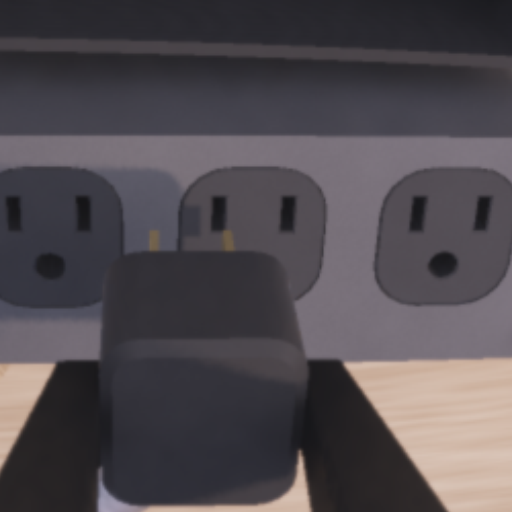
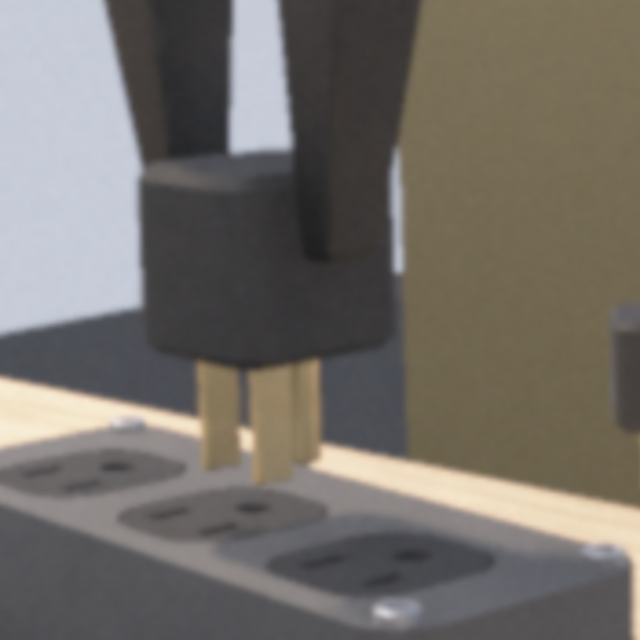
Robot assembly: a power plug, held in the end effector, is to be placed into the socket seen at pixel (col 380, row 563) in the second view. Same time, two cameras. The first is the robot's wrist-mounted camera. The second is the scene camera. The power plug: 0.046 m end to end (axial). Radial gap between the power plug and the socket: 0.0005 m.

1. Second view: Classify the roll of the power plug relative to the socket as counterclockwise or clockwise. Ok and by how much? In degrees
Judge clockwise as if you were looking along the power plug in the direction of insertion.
0°

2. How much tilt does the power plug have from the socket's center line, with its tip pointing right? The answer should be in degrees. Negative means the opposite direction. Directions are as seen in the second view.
0

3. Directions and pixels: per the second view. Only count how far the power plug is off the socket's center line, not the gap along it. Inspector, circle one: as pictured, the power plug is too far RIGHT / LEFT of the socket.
Left

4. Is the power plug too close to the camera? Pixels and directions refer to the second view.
No.

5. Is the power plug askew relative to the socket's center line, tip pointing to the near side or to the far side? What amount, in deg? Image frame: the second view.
0°
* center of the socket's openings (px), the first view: (49, 239)
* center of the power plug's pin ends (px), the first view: (189, 270)
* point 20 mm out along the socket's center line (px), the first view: (41, 298)
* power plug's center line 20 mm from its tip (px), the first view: (194, 334)
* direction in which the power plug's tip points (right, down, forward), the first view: [0.00, -0.46, 0.89]
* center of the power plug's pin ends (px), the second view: (274, 468)
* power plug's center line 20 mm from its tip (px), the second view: (269, 335)
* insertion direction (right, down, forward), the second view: [0.04, 1.00, 0.09]
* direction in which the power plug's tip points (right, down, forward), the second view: [0.04, 1.00, 0.09]
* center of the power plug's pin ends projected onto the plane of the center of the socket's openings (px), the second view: (276, 527)
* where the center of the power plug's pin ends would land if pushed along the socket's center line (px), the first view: (187, 245)
